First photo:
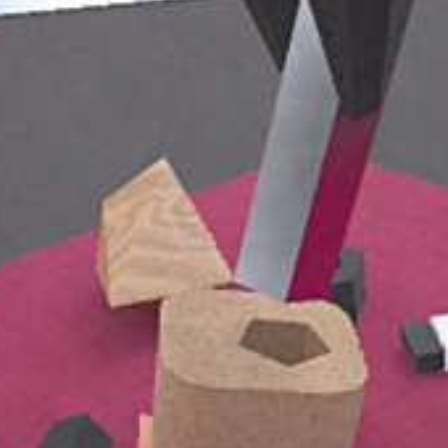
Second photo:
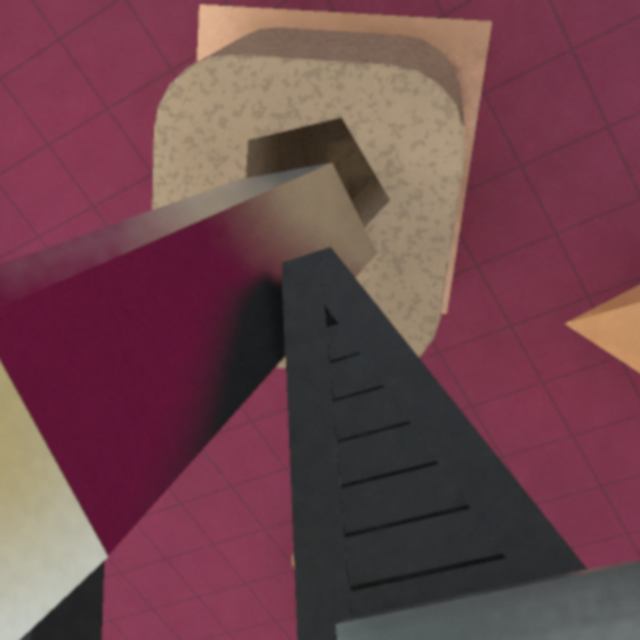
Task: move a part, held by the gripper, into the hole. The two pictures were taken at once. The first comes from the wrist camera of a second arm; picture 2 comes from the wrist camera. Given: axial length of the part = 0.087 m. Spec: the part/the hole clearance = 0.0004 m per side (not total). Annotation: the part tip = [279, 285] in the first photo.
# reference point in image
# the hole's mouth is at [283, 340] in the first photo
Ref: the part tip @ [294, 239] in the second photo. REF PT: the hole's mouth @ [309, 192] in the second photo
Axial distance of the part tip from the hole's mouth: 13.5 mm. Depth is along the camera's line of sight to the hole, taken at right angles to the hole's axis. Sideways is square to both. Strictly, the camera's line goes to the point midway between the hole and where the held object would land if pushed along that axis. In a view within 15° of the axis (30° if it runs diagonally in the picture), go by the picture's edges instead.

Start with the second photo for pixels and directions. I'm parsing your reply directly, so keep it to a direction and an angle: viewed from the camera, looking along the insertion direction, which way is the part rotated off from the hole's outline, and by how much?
clockwise 2°

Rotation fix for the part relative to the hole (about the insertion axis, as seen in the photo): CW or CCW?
CCW

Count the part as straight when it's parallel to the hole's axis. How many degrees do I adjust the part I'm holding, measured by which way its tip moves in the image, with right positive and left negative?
-8°

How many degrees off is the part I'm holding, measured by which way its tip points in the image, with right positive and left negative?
8°

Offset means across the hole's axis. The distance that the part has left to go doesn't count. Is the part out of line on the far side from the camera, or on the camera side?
On the far side from the camera, 2.6 mm.

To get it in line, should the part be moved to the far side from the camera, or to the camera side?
To the camera side, 2.6 mm.

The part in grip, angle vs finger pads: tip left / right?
right

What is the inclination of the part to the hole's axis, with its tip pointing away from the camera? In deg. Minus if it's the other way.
4

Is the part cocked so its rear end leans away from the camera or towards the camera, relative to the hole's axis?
towards
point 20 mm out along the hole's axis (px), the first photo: [297, 258]
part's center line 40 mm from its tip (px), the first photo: [329, 96]
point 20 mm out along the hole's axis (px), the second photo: [289, 231]
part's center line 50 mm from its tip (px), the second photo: [162, 329]
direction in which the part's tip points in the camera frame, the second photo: [0.32, -0.27, 0.91]
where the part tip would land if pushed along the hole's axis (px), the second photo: [306, 212]
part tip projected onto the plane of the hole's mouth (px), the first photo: [271, 339]

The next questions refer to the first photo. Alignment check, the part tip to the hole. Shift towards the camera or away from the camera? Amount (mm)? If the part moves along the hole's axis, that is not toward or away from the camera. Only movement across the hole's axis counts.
away, 0.5 mm

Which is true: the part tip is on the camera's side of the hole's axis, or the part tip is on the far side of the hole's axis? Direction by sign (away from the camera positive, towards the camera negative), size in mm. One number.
-0.5
